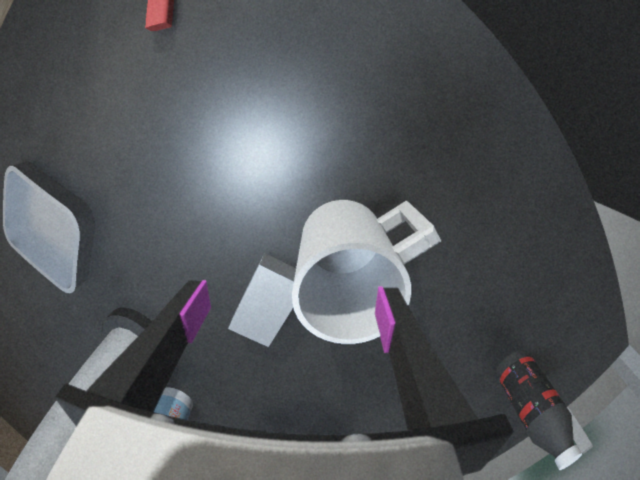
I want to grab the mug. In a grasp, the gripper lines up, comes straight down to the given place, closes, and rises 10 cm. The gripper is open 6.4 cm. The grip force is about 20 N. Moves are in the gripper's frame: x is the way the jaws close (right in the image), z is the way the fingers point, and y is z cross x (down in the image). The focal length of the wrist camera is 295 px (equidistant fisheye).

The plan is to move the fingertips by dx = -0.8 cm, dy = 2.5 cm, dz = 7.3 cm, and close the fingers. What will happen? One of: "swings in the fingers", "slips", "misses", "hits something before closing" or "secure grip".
secure grip

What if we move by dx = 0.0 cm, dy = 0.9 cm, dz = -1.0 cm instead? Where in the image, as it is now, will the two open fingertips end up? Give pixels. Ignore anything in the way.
(204, 327) and (377, 334)
